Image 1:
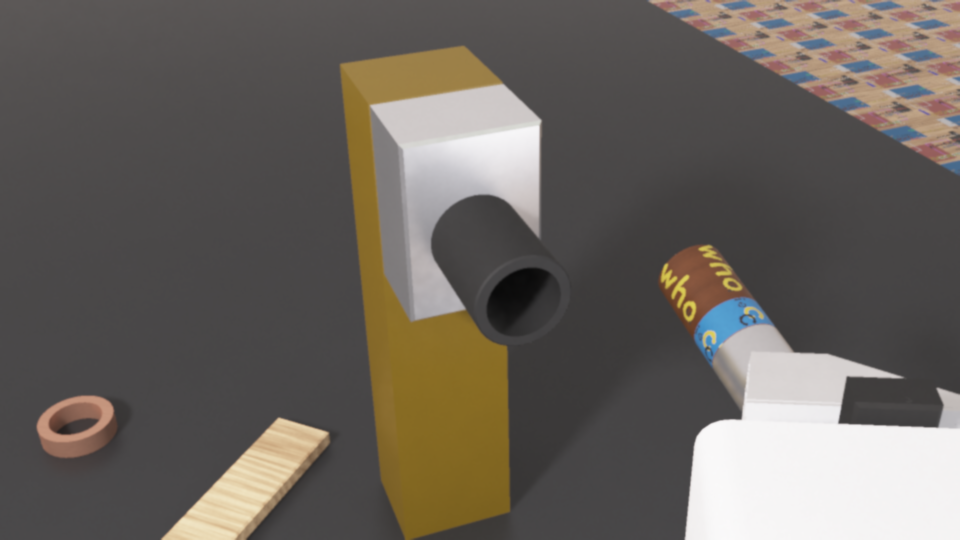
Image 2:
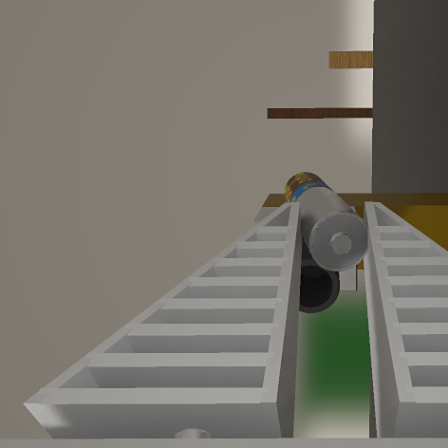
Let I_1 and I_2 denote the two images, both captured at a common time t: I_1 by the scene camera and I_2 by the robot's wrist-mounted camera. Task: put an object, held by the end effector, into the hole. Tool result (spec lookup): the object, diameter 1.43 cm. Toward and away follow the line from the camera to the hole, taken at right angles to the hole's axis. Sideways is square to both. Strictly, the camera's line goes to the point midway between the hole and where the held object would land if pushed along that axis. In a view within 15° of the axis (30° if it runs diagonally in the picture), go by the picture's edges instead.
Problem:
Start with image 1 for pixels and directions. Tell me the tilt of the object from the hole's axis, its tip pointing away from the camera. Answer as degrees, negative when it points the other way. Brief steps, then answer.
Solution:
If it were straight, the object would be seen about 43° from end-on
It's seen about 52° from end-on
Its back end leans 52 - 43 = 9° farther from the camera, so its tip points closer to the camera
So: -9
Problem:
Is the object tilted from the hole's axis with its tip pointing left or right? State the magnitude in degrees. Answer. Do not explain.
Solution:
8° right
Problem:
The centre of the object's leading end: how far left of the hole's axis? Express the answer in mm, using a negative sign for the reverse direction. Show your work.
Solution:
Tip at (688, 270), hole at (524, 302)
Gap along the axis ≈ 3.3 mm
Pushed straight in, it lands at (681, 262)
Its miss has a component of 144.2 px right
Scale that way ≈ 4.86 px/mm
Offset = 144.2 / 4.86 = 29.7 mm
So: -29.7
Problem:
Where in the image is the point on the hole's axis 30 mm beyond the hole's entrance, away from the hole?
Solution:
(586, 386)
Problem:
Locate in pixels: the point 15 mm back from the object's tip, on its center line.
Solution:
(723, 319)
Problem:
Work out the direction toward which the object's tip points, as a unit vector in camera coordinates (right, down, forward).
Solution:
[-0.32, -0.65, 0.69]
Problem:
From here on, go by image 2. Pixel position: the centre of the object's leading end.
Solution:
(304, 192)
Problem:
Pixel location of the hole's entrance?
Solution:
(310, 286)
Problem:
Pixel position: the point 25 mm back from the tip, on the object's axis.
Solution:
(319, 212)
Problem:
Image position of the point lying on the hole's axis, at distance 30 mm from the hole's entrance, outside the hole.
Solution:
(306, 331)
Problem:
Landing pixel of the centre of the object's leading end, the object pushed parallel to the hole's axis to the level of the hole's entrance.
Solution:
(305, 190)
